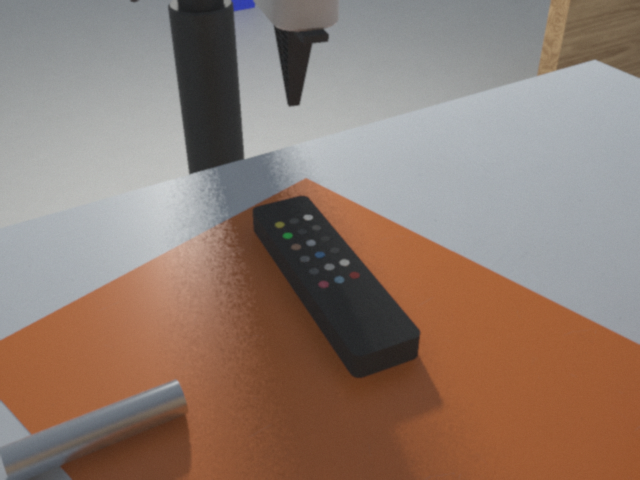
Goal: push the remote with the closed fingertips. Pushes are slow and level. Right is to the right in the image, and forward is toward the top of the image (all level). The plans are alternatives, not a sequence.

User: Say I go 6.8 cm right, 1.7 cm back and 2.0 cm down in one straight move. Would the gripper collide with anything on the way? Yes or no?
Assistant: No

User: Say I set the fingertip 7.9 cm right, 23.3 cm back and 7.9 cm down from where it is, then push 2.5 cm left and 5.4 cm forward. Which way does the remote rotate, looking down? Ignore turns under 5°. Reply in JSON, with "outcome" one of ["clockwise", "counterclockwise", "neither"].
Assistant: {"outcome": "neither"}

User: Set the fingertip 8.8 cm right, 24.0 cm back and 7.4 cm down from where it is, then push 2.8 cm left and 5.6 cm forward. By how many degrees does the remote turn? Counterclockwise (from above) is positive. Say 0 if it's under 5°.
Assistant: 0
